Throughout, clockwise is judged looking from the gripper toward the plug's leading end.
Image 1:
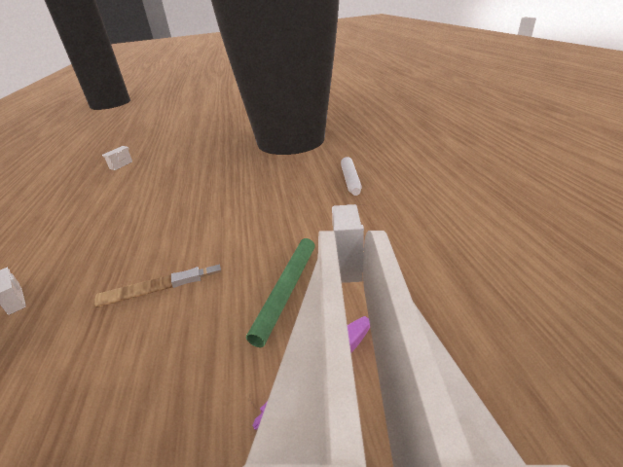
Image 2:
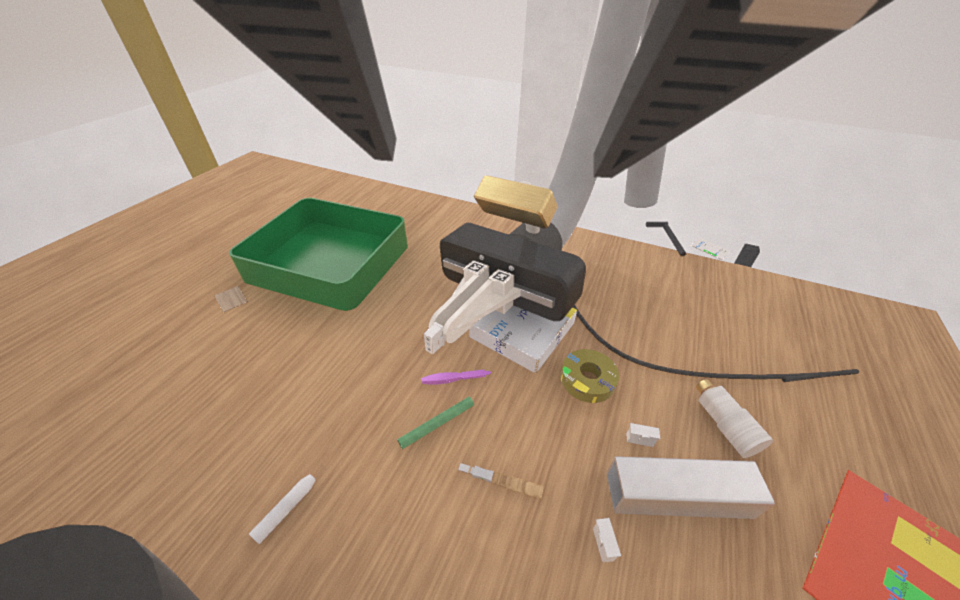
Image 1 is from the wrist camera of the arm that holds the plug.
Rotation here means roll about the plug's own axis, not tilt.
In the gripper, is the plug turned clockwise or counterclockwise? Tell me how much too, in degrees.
counterclockwise, 4°
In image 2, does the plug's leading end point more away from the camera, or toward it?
toward
